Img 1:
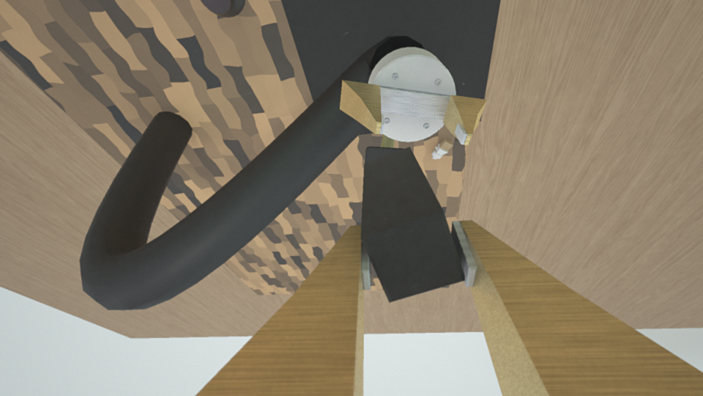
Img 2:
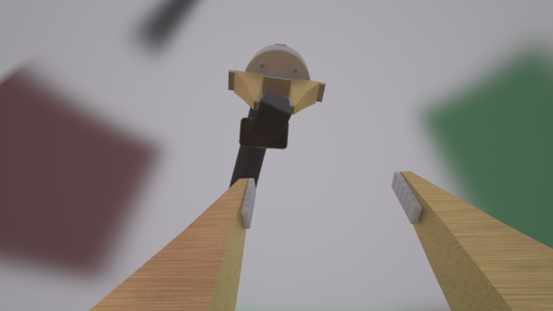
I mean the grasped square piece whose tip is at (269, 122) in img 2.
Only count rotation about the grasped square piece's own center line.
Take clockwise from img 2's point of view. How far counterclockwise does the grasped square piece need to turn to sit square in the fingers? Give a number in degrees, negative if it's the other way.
18
